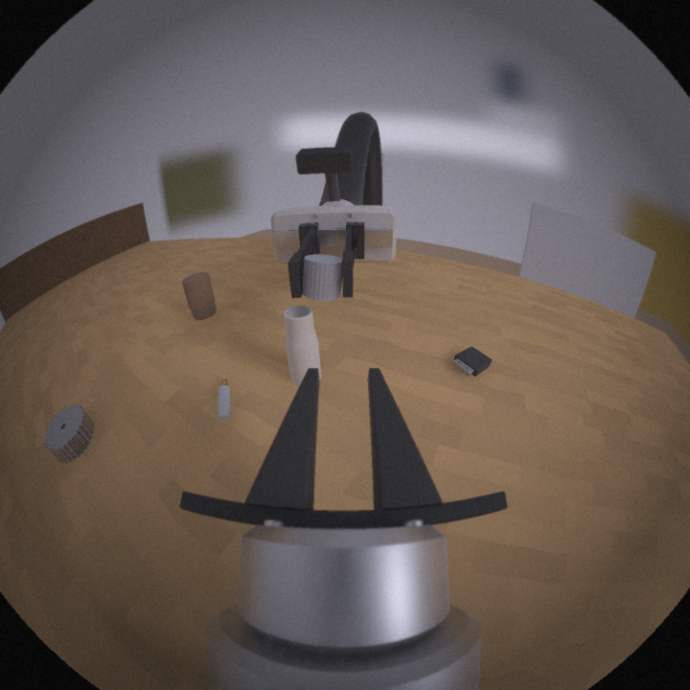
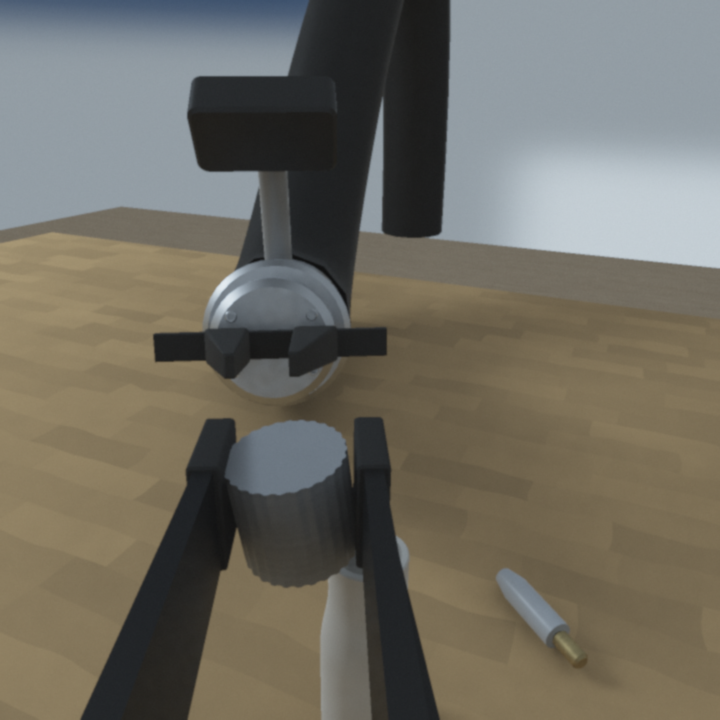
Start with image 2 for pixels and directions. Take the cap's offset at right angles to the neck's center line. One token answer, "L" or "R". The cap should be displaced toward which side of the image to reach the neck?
R
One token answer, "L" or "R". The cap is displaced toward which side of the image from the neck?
L
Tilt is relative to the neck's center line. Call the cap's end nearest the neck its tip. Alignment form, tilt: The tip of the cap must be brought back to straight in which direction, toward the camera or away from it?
The tip must be brought back 4° toward the camera.
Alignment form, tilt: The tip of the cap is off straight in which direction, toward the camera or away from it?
The tip is off straight by 4° away from the camera.
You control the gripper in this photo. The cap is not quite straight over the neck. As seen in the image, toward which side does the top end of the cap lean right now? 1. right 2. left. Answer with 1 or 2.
2
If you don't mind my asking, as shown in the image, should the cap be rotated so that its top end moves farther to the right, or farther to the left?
Its top end should move 7° farther to the right.
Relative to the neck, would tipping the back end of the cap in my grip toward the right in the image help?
Yes
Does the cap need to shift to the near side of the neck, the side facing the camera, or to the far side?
far
